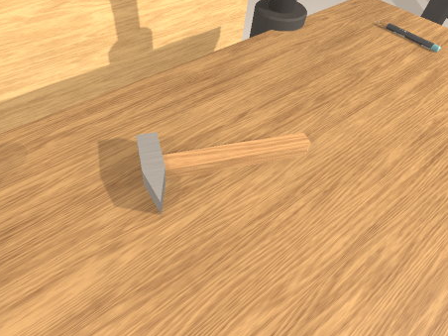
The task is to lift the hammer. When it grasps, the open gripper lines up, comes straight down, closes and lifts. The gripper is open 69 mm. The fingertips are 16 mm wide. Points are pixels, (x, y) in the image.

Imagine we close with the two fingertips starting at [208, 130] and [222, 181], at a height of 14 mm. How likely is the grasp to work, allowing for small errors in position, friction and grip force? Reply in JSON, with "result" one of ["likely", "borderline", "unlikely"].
{"result": "borderline"}
